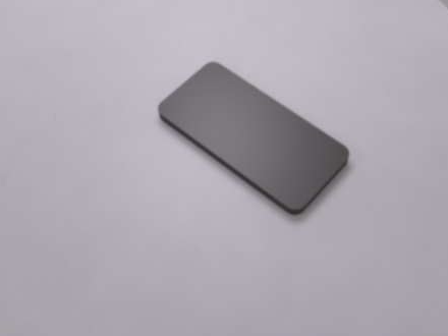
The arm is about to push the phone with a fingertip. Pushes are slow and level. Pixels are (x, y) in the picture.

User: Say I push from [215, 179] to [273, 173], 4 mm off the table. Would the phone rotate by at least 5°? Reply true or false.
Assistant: true

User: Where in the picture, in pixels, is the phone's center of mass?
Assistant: [251, 132]

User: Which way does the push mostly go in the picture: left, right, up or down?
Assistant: right
